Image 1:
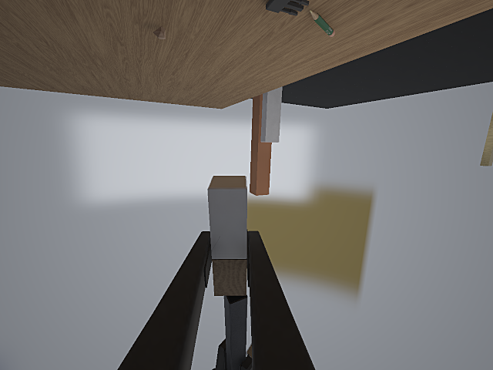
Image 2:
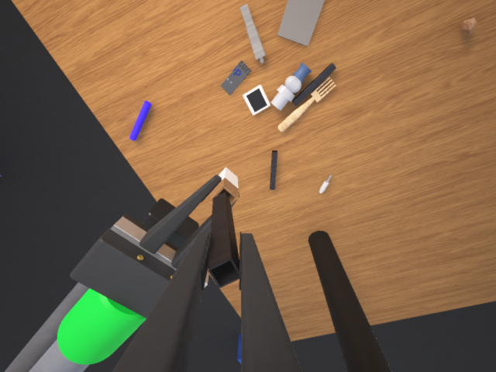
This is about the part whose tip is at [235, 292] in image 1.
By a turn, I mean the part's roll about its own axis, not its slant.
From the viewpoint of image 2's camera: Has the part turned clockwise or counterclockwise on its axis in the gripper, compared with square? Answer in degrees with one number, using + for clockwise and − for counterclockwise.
-26.8
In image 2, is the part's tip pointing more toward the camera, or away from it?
Away
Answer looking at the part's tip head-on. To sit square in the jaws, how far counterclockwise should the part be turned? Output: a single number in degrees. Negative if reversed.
+26.8
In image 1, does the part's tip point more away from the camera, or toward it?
Toward
